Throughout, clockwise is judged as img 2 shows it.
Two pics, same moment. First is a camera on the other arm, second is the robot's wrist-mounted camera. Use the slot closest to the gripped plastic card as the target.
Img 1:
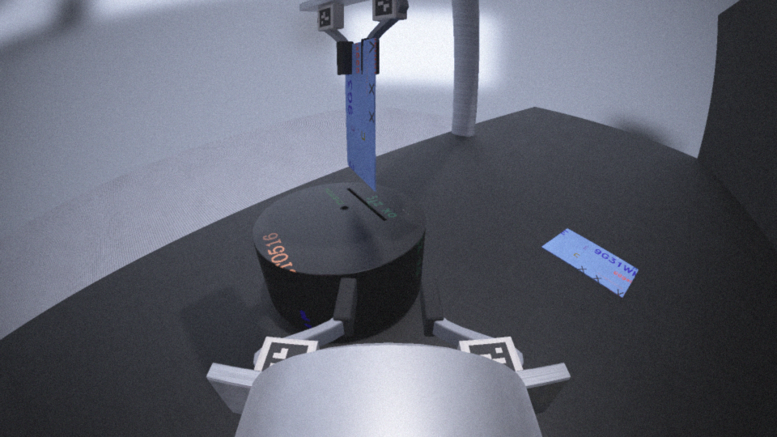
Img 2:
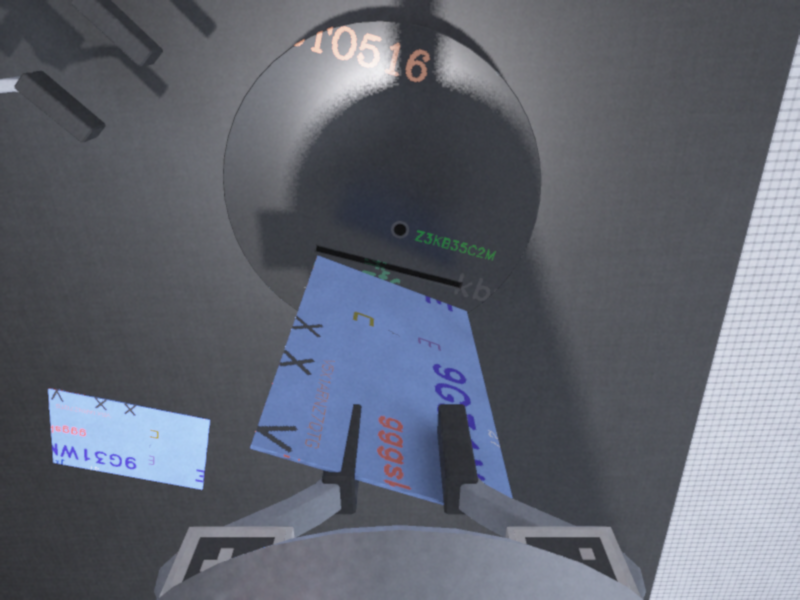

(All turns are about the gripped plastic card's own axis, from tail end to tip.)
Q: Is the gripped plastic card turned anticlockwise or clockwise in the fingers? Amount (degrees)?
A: 23 degrees clockwise

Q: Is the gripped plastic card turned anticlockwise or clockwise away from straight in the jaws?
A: Clockwise
